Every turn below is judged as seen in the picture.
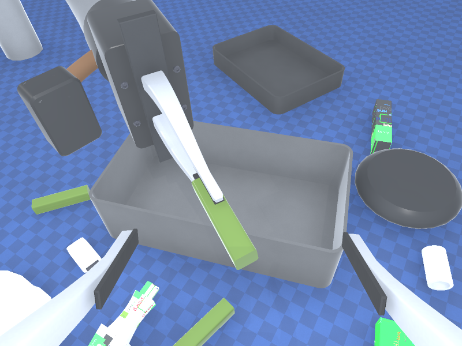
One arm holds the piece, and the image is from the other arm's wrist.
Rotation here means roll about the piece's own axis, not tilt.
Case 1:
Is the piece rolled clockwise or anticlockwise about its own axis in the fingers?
anticlockwise
